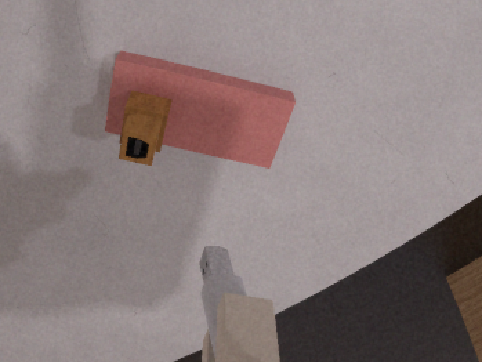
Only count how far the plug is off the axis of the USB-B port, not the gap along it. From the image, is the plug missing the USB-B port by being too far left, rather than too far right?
No
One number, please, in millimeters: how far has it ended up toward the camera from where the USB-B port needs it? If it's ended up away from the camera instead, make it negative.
-6.2 mm
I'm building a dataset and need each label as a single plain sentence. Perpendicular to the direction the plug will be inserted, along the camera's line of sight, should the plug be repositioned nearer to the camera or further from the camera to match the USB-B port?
It should be repositioned nearer to the camera.
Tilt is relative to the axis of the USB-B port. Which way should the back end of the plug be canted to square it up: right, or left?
It should be canted left.
